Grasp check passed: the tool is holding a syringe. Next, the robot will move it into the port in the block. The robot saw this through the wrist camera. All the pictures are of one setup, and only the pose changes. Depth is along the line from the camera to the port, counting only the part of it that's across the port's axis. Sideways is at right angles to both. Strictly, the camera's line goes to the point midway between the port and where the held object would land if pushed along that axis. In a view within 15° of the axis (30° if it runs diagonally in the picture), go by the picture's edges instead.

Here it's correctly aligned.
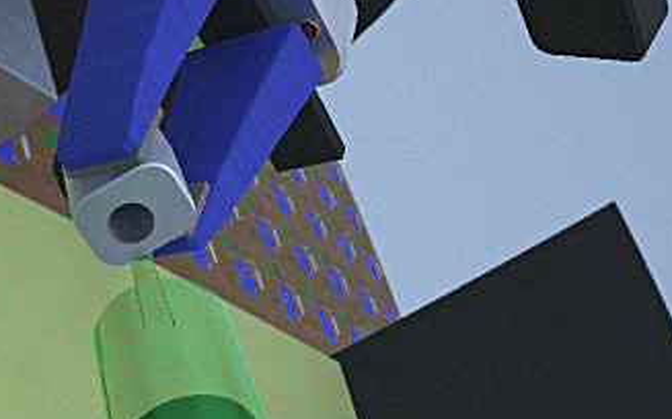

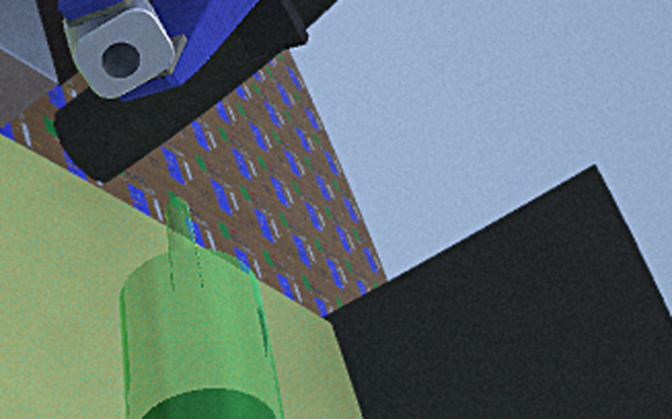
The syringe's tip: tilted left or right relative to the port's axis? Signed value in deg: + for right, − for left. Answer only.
7

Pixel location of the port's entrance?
(120, 60)

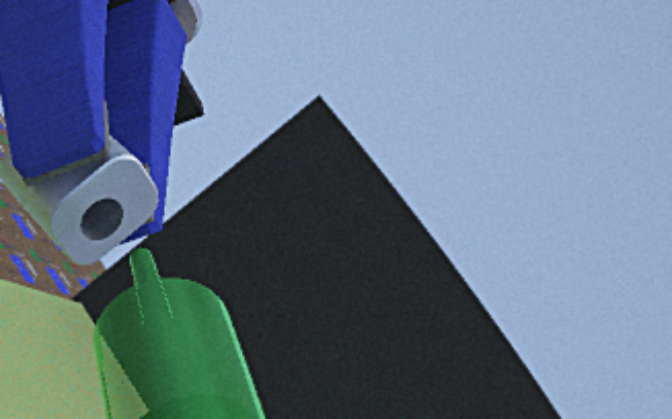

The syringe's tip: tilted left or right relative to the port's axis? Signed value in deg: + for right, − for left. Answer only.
15

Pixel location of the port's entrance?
(102, 219)

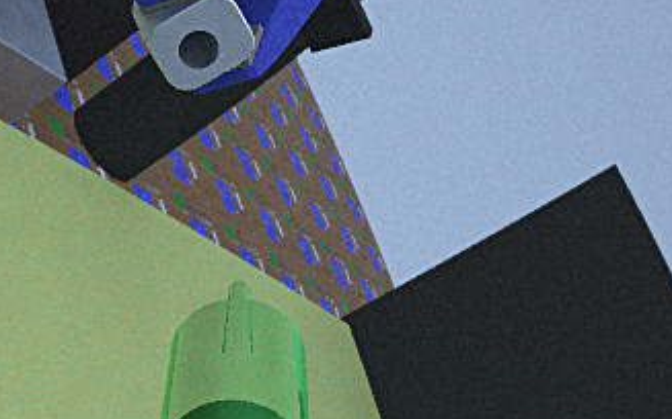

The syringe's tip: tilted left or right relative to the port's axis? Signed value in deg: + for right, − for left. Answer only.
10

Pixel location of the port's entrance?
(198, 49)

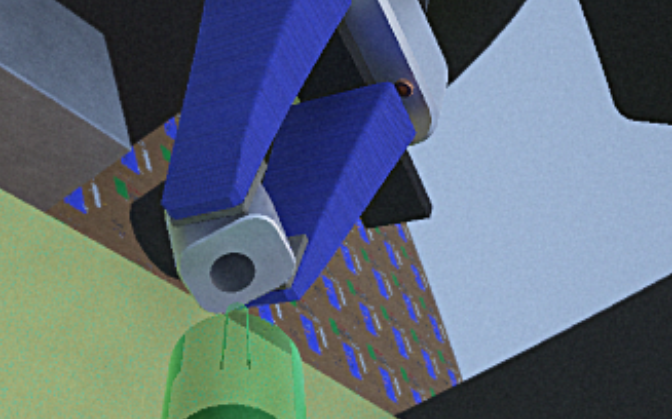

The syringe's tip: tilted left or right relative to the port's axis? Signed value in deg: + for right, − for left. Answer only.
7

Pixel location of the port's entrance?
(232, 272)

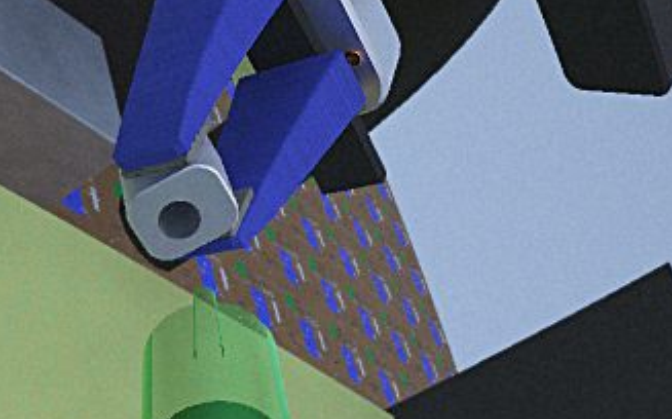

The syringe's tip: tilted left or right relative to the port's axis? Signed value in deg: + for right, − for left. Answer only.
4

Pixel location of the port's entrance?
(179, 220)

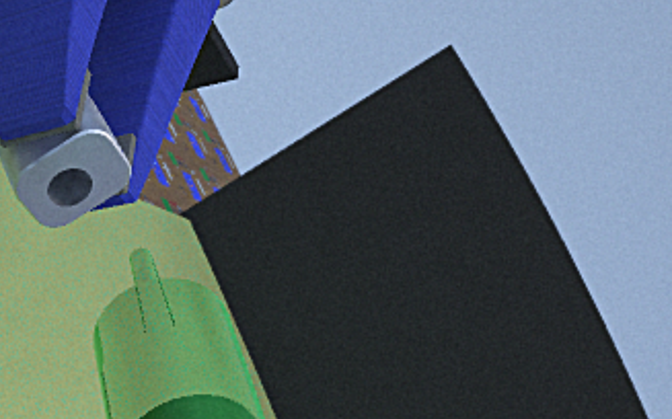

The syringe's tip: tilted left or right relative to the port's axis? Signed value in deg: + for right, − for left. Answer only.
7

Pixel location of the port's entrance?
(70, 187)

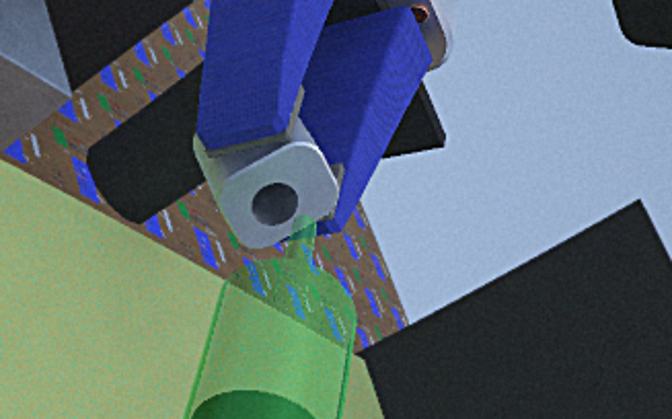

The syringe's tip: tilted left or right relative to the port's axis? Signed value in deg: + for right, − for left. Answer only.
23

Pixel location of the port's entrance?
(275, 204)
